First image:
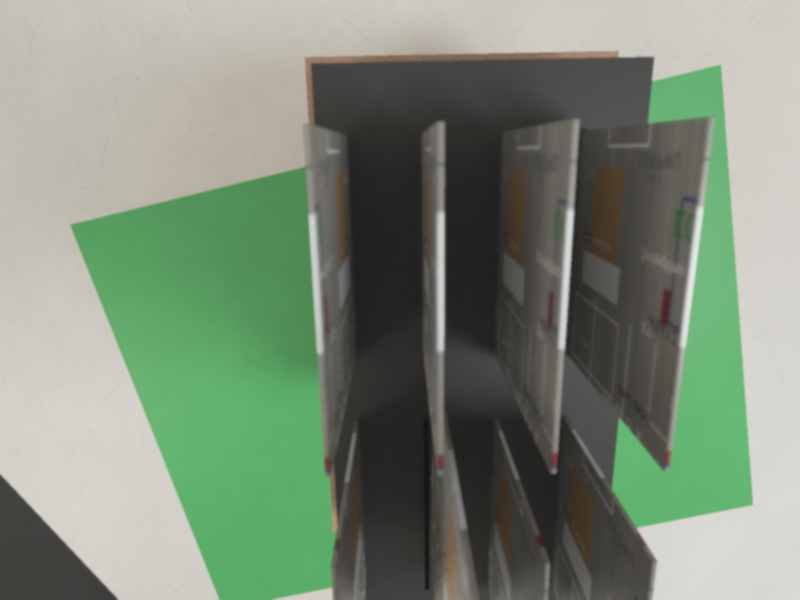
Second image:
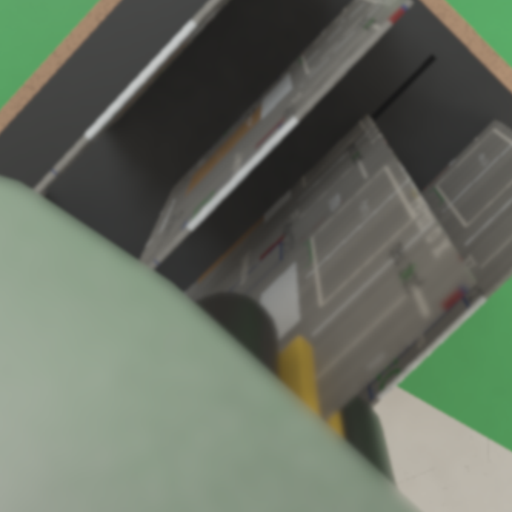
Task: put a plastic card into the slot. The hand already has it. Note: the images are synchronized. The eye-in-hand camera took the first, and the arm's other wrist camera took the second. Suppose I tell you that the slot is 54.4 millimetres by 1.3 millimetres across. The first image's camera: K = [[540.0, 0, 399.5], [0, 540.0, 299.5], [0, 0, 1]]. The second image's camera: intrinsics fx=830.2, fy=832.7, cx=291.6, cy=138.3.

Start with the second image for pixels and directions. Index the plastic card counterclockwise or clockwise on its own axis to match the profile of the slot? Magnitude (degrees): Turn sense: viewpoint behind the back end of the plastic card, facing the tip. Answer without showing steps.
1.0 degrees counterclockwise
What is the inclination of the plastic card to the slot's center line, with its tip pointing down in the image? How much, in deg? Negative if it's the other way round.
0.0
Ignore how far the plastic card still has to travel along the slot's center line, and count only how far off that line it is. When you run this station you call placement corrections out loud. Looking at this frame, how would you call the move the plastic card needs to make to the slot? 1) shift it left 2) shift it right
2
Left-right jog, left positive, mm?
-13 mm
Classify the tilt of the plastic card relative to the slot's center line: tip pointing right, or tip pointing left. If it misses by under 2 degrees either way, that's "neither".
neither
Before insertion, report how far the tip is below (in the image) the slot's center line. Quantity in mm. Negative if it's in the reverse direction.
11
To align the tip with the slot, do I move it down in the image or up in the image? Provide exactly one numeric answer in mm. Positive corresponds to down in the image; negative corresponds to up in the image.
-11
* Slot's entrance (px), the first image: (426, 508)
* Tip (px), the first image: (433, 458)
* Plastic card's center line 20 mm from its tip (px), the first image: (439, 506)
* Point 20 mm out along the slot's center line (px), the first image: (430, 561)
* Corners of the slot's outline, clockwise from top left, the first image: (423, 422), (428, 421), (429, 586), (424, 587)
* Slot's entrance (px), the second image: (335, 156)
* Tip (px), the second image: (269, 212)
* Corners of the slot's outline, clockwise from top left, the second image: (428, 57), (433, 62), (246, 251), (241, 246)
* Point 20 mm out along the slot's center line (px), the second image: (343, 182)
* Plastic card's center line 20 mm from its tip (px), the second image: (268, 245)
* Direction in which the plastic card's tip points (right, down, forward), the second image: [-0.02, -0.20, 0.98]
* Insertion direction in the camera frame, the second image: [-0.02, -0.20, 0.98]
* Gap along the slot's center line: 2 mm
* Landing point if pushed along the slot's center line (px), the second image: (269, 209)
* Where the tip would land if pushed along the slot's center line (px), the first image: (433, 454)
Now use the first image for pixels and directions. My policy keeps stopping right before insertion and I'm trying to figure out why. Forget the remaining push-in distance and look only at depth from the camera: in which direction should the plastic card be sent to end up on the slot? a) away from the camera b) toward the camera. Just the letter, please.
a
